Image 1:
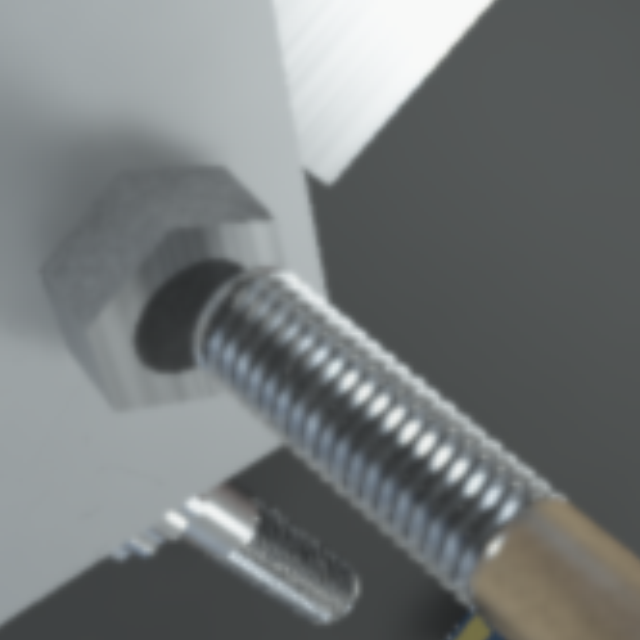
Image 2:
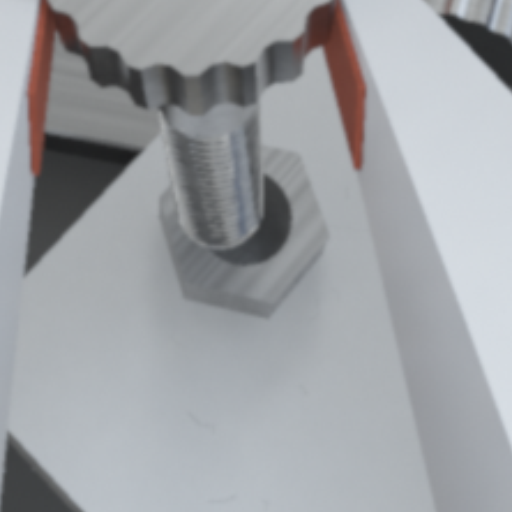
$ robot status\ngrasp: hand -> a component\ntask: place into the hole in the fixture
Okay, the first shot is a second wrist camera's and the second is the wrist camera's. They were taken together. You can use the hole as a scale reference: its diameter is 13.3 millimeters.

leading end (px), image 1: (242, 318)
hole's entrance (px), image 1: (195, 317)
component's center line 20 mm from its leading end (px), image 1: (385, 441)
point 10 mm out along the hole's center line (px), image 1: (250, 381)
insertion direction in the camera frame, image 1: [-0.66, -0.63, 0.42]
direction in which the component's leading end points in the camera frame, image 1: [-0.74, -0.57, 0.37]
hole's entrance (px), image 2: (244, 216)
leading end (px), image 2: (219, 206)
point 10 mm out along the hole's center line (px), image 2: (248, 194)
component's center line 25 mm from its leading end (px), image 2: (211, 131)
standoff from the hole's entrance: 5.4 mm
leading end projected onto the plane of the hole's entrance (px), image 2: (217, 217)
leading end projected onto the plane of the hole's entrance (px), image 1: (212, 285)
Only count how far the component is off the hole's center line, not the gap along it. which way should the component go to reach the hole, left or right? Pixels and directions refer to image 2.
right
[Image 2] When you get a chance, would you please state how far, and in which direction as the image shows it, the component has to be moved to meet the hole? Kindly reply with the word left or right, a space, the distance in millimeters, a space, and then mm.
right 3.5 mm
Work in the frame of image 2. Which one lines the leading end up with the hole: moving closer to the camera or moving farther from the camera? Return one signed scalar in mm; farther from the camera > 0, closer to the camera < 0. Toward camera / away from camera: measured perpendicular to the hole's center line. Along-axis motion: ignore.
+1.0
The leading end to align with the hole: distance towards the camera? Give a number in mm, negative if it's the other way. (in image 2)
-1.0
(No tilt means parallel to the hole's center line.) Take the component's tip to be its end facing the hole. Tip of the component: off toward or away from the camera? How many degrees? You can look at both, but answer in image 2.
Toward, 3°
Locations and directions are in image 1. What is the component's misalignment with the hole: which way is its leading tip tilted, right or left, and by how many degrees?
Left, 6 degrees
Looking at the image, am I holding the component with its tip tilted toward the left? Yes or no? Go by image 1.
Yes
